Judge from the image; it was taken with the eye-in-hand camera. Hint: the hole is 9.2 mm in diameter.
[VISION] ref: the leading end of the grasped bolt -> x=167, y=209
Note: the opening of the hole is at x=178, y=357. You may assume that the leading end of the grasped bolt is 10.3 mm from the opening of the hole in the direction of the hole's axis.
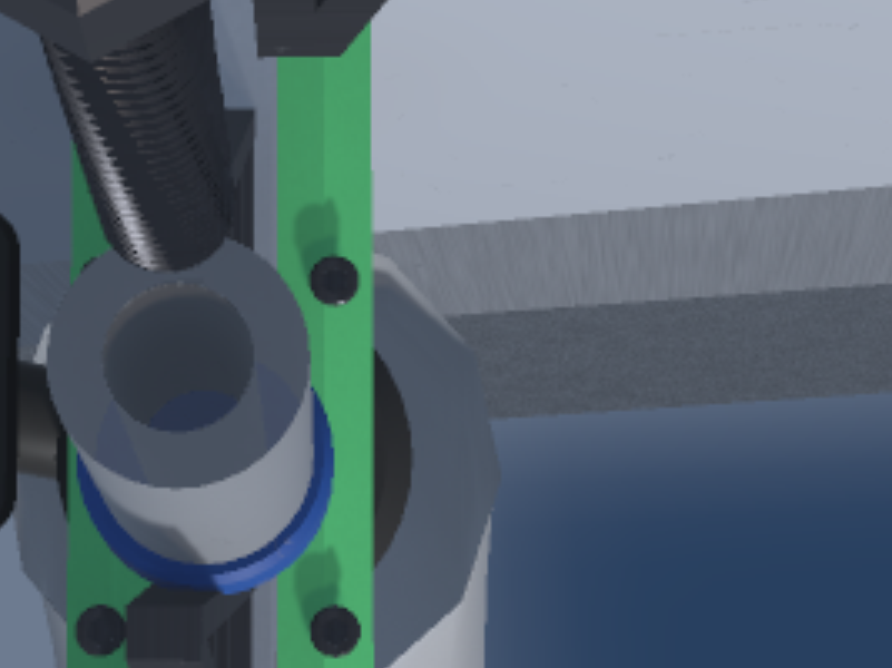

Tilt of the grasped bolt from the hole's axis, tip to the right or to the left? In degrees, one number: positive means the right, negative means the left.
0

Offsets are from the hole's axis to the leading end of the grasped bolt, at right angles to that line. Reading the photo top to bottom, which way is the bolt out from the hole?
Toward the top

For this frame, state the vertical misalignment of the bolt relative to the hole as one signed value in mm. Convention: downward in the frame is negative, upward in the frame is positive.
+7 mm

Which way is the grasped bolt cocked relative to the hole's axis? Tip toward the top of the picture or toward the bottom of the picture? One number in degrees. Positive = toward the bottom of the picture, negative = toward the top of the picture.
0

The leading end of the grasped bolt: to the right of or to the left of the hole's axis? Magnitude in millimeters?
0 mm

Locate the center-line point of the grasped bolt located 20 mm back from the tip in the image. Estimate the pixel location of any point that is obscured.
x=144, y=107

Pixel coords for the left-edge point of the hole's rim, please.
x=102, y=357

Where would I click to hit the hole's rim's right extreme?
x=254, y=356

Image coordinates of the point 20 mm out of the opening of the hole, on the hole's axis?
x=157, y=281

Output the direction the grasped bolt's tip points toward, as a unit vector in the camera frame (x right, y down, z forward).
[0.02, 0.29, 0.96]

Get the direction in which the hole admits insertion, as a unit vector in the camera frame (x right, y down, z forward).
[0.02, 0.29, 0.96]

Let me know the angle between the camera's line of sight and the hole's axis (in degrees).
12

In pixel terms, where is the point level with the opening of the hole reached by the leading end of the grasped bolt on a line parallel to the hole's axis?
x=177, y=252

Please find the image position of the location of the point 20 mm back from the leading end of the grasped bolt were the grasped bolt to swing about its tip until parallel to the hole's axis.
x=144, y=107

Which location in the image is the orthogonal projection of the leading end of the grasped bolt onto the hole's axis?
x=168, y=320
